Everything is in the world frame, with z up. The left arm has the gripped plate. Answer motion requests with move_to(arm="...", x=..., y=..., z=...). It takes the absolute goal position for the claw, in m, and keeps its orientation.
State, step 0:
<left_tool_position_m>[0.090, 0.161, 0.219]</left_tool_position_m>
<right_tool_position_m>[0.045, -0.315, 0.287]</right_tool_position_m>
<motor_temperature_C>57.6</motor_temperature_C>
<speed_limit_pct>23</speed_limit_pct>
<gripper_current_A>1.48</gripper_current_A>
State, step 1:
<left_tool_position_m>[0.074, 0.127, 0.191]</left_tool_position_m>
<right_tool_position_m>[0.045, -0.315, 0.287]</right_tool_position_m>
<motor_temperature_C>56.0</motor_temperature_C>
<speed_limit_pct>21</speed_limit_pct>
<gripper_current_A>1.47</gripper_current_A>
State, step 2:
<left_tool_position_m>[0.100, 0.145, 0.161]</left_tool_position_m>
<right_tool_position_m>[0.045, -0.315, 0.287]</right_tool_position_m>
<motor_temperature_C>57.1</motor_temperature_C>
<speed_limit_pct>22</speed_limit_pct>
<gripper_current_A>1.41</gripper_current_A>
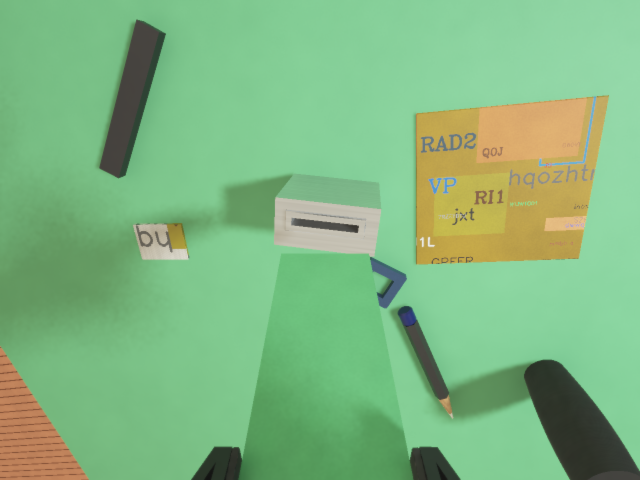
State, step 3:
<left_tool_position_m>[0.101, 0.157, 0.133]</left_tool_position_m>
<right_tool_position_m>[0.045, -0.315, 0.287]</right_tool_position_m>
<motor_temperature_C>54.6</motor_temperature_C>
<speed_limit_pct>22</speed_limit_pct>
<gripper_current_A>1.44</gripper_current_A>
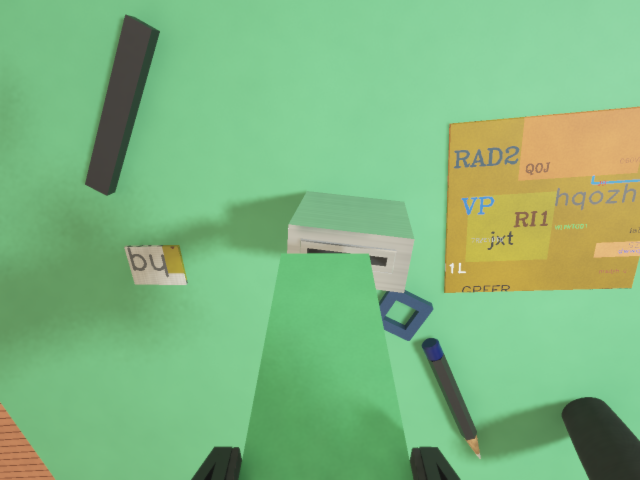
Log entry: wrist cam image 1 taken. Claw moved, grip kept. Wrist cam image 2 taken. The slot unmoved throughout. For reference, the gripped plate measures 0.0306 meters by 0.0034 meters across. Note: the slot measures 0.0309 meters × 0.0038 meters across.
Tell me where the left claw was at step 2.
[0.100, 0.145, 0.161]
